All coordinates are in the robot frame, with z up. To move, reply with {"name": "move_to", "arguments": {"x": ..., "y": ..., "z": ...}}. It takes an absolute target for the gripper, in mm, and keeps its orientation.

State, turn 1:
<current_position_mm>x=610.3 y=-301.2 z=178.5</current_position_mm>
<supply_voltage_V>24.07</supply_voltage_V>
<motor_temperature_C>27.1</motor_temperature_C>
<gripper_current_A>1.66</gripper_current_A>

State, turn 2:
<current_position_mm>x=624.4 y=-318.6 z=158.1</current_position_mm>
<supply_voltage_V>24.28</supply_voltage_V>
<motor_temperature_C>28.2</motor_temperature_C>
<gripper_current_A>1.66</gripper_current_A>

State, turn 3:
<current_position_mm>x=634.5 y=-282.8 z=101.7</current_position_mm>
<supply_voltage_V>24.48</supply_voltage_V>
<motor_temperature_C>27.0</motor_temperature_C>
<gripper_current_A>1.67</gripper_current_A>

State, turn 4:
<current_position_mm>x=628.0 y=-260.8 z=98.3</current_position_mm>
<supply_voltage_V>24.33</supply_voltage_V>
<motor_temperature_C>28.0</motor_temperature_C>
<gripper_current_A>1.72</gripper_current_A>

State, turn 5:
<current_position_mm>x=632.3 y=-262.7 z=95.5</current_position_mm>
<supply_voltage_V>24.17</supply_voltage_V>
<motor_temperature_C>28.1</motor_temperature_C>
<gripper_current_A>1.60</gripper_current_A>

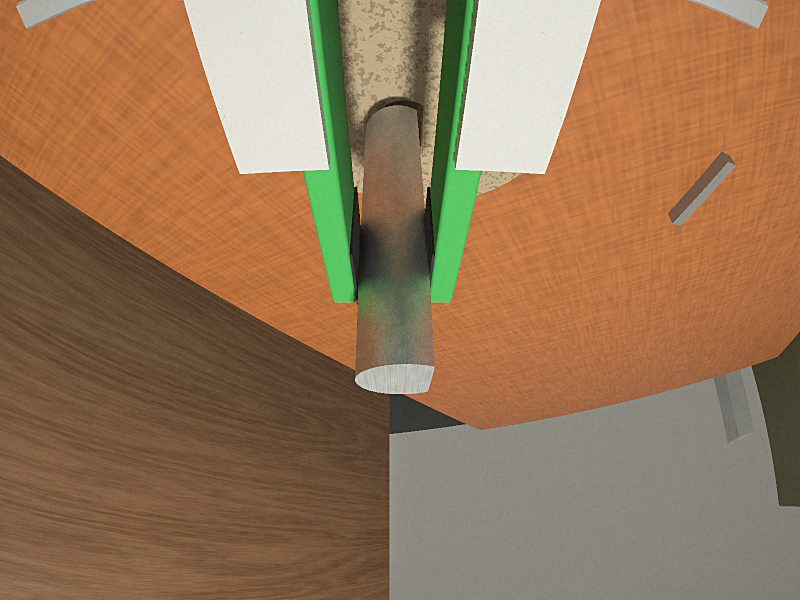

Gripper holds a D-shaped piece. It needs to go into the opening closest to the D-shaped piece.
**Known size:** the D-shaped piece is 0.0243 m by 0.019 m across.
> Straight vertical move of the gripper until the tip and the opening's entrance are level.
{"name": "move_to", "arguments": {"x": 632.3, "y": -262.7, "z": 88.1}}
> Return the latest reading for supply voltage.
24.17 V
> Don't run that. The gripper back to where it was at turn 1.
{"name": "move_to", "arguments": {"x": 610.3, "y": -301.2, "z": 178.5}}
